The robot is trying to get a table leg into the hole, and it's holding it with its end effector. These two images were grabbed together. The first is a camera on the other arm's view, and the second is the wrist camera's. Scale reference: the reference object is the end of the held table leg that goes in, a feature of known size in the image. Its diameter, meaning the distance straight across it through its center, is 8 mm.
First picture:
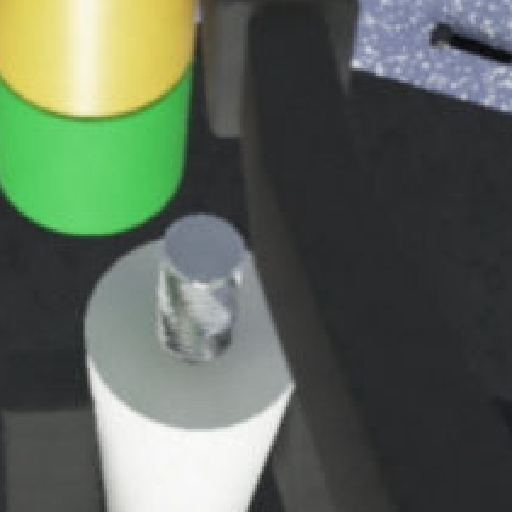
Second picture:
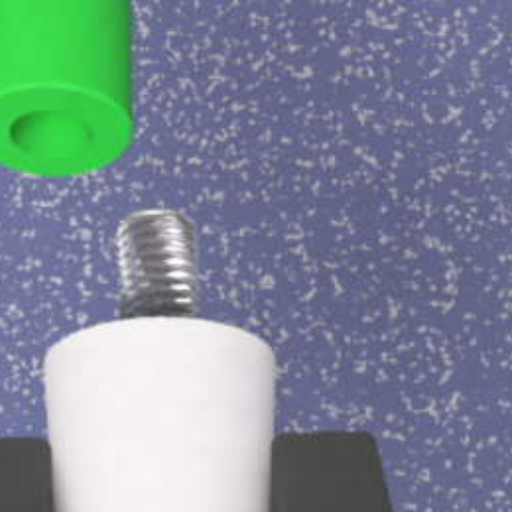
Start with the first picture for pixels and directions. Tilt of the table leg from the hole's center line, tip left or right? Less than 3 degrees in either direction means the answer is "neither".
neither

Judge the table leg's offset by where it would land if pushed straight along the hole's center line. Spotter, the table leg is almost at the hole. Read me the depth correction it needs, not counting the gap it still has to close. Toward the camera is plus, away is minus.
-1 mm

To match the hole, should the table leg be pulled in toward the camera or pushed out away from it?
Pushed out

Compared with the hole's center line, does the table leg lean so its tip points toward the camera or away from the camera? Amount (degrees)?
0 degrees

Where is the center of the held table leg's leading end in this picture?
[203, 248]

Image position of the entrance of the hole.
[89, 157]

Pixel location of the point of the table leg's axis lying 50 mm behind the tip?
[177, 482]

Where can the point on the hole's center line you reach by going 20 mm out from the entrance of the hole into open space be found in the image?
[87, 278]

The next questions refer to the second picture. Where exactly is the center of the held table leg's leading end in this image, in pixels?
[157, 226]

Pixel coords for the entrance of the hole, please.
[51, 134]

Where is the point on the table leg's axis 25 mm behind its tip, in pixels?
[161, 467]

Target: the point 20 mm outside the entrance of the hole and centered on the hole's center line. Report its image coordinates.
[50, 312]

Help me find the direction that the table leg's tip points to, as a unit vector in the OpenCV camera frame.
[-0.02, -0.96, 0.27]

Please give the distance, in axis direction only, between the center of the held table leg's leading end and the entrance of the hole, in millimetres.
12 mm

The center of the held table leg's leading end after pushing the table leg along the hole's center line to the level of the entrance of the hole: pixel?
[155, 119]

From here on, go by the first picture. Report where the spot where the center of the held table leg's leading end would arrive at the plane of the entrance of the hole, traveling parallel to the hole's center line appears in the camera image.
[212, 172]
